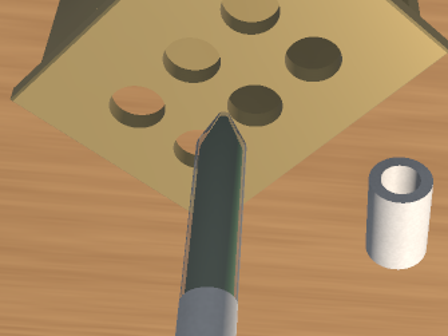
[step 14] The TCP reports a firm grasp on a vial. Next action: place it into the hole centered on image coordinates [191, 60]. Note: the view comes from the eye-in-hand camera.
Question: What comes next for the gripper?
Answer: Move the vial 6.2 mm left and 4.0 mm towards the camera. Then guide it straight in.
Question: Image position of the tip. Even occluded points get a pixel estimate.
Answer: [223, 116]
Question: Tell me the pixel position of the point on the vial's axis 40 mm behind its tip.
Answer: [207, 317]
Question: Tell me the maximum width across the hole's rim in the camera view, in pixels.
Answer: 58 px
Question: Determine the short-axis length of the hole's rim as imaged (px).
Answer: 45 px
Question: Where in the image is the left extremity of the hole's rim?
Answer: [162, 57]
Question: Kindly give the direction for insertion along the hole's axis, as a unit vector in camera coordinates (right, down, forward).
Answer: [-0.03, -0.65, 0.76]
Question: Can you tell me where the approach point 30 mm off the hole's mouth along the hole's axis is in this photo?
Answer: [176, 188]
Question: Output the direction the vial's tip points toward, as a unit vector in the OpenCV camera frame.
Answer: [-0.03, -0.67, 0.74]
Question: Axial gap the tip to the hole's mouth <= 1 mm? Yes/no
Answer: no
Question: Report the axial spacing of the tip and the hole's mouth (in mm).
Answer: 8.7 mm
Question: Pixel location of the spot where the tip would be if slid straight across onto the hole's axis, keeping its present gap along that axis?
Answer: [187, 94]
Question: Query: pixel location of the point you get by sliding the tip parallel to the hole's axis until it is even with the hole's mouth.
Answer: [226, 82]
